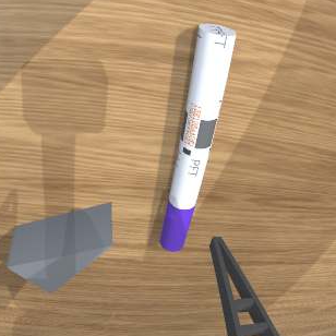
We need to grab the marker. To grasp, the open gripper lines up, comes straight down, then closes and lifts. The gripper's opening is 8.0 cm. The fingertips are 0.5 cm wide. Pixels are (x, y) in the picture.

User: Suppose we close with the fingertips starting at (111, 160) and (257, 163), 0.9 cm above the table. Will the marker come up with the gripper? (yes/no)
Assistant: yes
